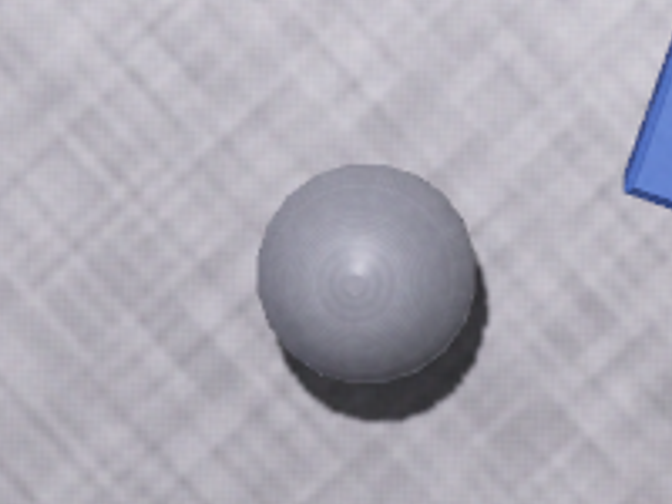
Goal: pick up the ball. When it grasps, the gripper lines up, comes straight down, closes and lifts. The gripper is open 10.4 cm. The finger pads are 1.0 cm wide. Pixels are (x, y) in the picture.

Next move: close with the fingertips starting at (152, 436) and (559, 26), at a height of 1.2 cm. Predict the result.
It's held firmly, and lifts cleanly.
